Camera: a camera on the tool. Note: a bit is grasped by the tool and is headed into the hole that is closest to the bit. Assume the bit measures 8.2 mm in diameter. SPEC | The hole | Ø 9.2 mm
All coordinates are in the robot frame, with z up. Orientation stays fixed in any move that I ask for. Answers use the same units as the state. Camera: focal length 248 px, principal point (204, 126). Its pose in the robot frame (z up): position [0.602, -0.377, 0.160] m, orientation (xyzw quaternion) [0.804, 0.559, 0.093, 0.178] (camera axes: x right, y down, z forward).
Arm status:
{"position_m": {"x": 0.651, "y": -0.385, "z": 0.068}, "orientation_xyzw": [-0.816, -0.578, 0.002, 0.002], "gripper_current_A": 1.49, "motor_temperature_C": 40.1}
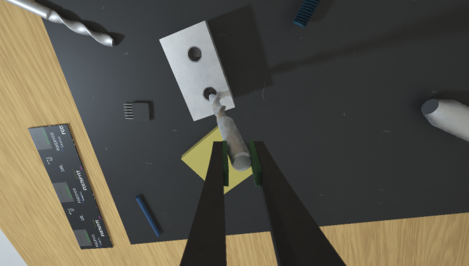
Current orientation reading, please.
[-0.816, -0.578, 0.002, 0.002]
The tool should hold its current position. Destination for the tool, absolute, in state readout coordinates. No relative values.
{"x": 0.651, "y": -0.385, "z": 0.068}
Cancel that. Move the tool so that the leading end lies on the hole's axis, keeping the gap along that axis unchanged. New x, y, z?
{"x": 0.648, "y": -0.388, "z": 0.068}
